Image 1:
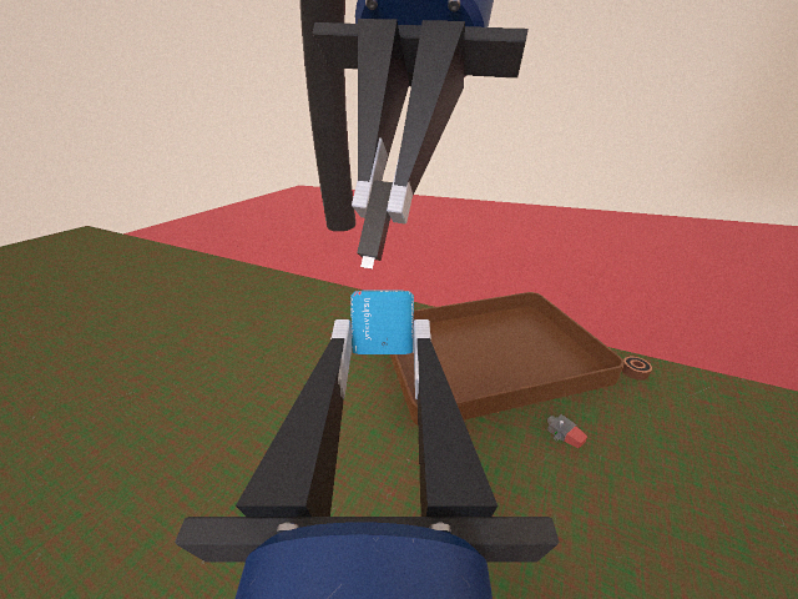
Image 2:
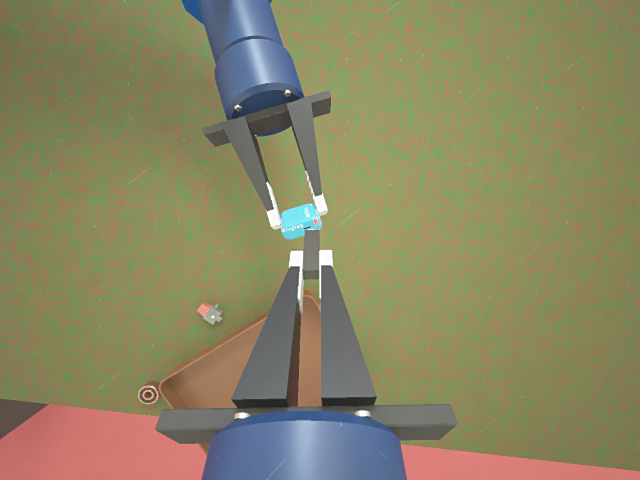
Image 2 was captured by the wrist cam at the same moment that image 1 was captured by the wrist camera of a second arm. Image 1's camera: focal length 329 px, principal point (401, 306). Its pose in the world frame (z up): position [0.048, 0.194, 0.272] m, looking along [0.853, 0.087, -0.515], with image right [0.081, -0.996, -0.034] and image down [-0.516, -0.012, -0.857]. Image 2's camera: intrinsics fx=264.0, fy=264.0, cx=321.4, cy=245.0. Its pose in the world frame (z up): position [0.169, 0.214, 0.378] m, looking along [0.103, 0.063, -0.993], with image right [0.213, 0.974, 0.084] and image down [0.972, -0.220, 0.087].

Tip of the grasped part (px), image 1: (366, 267)
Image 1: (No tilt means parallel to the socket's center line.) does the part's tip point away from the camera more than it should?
no
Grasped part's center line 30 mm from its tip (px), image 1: (381, 200)
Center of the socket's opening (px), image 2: (307, 227)
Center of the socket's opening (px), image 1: (374, 291)
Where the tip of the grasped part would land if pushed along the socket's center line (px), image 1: (367, 291)
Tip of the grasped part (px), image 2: (312, 229)
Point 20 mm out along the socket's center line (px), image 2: (310, 241)
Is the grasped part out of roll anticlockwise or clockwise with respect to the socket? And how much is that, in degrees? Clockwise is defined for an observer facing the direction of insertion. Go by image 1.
Can't tell exactly from this view: somewhere between 20.0° clockwise and 13.0° anticlockwise. I'd look again from closer, or from another side.
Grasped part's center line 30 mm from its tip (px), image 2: (311, 264)
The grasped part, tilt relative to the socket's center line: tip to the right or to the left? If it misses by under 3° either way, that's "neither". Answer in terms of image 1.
Left
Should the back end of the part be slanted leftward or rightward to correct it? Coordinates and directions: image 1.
It should be slanted leftward.
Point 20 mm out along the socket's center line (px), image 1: (374, 244)
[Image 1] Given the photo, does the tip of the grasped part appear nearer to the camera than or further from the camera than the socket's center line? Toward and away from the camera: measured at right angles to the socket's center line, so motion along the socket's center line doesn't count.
Nearer
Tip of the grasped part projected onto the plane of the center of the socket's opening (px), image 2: (310, 223)
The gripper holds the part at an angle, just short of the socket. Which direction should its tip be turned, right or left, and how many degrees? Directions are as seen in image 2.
Left, 11.9 degrees
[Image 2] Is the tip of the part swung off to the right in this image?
Yes.
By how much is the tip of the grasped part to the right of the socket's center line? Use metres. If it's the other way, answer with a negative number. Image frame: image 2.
0.0030
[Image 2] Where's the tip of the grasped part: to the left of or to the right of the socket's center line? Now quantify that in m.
Right, 0.0030 m
